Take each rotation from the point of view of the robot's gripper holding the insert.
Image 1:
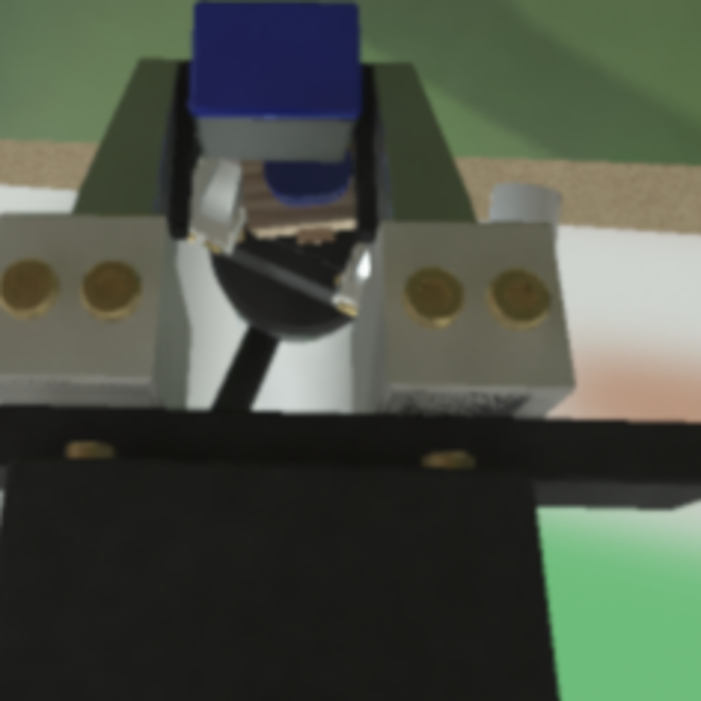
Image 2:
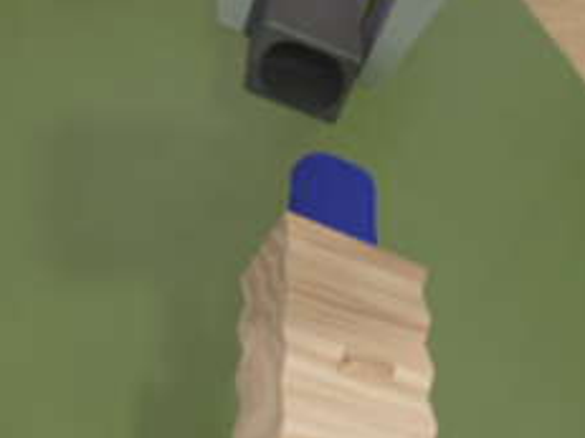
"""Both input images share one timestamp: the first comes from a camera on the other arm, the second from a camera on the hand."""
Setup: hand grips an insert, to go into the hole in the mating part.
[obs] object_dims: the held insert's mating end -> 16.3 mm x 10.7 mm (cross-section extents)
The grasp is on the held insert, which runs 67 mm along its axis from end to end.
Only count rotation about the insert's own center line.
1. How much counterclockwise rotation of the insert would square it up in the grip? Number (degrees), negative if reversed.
29.5
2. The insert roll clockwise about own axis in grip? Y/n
yes
